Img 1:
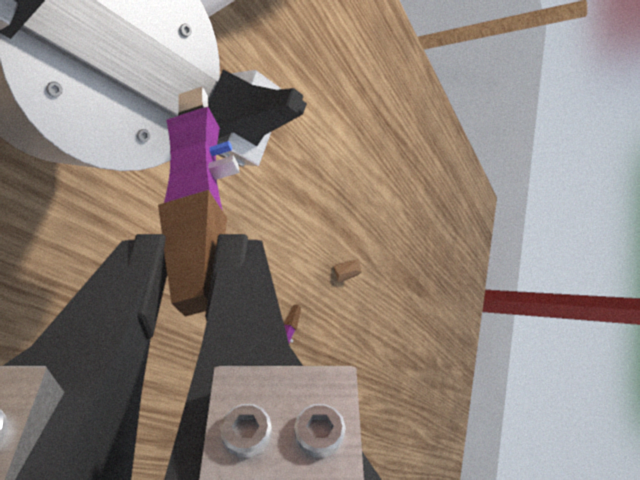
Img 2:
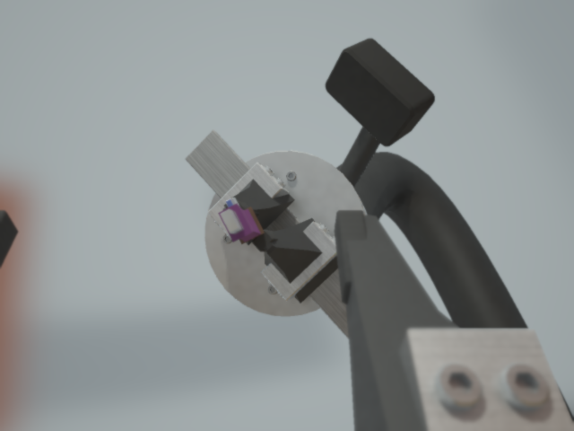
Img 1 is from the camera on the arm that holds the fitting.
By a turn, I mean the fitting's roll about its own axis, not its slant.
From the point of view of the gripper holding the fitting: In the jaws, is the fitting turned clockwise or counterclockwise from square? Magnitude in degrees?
Counterclockwise, 16°
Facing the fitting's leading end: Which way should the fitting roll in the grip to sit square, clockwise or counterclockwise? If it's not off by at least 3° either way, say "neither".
Counterclockwise
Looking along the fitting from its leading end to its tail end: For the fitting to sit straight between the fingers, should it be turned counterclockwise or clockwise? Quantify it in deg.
Counterclockwise, 16°
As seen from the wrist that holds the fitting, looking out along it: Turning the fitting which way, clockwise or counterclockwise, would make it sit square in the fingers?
Clockwise
